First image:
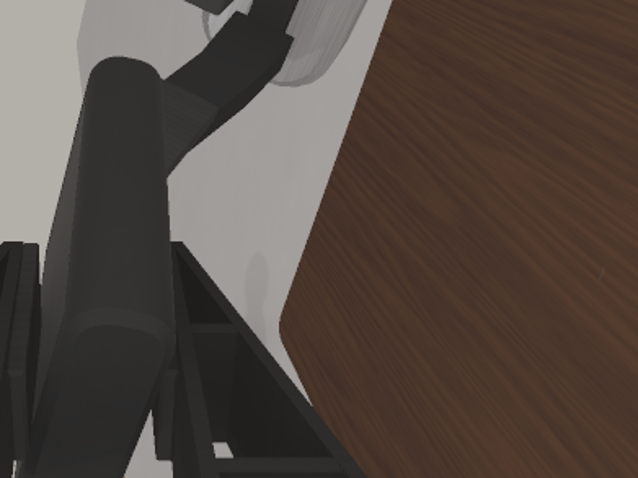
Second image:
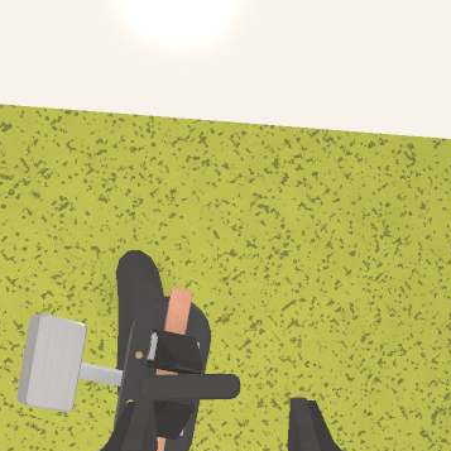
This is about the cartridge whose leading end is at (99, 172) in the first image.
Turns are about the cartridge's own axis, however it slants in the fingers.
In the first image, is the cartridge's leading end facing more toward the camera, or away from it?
away

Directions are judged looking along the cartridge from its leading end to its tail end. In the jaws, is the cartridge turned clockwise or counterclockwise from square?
counterclockwise
